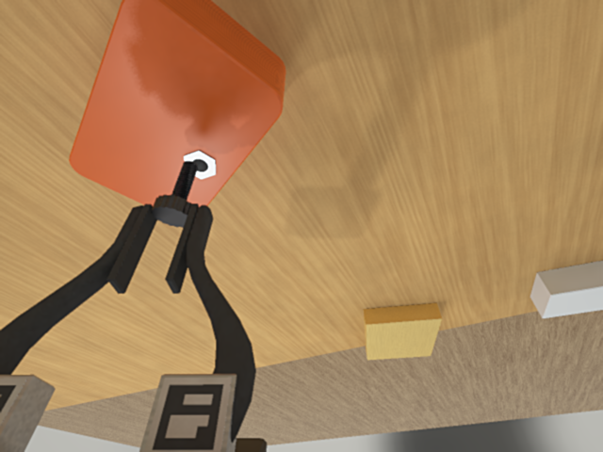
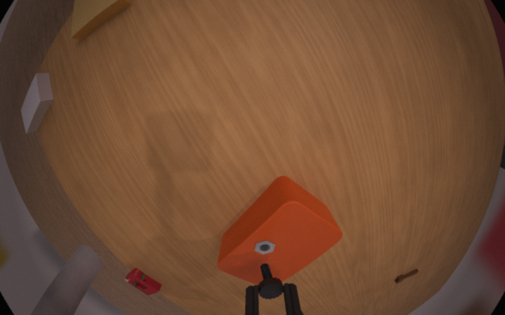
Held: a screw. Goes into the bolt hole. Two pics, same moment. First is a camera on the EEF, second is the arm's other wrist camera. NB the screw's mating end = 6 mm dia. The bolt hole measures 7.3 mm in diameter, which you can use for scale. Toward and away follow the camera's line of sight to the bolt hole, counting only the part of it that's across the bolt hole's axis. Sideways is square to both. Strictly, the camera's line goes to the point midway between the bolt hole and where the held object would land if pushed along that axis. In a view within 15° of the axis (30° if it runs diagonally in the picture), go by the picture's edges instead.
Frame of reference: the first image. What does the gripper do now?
Tilt the screw's tail end 16.0° toward the viewer, pivoting on its leading end. Move the screw 3.4 mm to the right and 7.0 mm away from the viewer. Then push it straight in.

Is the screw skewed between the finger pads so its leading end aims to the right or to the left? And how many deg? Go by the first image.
Right, 6.6°
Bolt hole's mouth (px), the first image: (200, 165)
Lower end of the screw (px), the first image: (190, 165)
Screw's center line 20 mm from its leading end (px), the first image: (175, 207)
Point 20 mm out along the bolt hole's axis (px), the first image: (188, 195)
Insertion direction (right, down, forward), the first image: [0.00, -0.72, 0.69]
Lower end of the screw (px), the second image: (264, 266)
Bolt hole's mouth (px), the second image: (264, 247)
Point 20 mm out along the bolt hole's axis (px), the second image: (266, 271)
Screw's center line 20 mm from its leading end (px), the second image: (270, 286)
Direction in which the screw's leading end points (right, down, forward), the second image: [-0.11, -0.08, 0.99]
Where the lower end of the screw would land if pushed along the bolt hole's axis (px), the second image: (263, 254)
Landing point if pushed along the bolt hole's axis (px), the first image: (197, 150)

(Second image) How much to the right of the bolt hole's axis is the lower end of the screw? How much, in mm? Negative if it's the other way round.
-0.9
